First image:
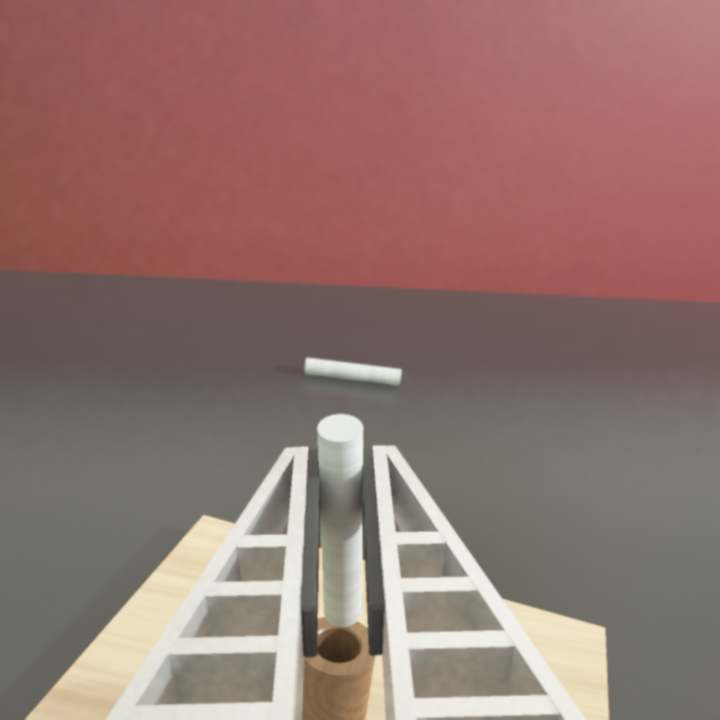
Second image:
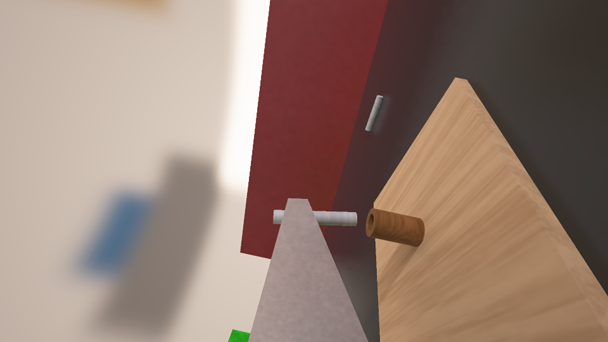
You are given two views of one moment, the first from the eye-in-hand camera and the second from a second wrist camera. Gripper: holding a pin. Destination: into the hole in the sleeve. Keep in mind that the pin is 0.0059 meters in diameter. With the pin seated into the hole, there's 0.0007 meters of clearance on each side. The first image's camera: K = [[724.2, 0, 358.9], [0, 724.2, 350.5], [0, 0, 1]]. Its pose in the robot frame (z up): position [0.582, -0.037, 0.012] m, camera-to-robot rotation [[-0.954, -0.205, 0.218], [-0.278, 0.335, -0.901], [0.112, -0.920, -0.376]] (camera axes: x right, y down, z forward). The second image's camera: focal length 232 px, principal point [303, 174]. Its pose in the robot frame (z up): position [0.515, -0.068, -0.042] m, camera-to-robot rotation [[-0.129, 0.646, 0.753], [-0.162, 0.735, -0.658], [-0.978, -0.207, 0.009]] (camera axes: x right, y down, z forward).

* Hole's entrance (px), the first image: [337, 643]
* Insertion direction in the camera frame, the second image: [0.98, 0.21, -0.01]
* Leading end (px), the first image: [342, 610]
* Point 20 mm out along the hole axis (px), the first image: [351, 540]
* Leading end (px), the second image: [355, 219]
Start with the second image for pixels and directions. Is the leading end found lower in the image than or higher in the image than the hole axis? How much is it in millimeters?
0 mm
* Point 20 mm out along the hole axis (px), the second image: [325, 212]
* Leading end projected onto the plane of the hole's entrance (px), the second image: [370, 222]
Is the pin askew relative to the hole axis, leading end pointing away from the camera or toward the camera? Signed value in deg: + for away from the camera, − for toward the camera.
+2
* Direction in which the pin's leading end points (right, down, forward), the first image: [0.00, 0.86, 0.51]
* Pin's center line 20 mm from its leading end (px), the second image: [309, 217]
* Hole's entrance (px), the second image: [370, 222]
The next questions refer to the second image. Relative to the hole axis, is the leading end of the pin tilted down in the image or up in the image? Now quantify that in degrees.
10° up
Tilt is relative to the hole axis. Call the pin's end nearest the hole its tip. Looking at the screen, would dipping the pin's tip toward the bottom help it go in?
Yes
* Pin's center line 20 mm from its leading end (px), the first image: [341, 515]
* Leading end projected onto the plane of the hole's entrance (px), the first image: [338, 644]
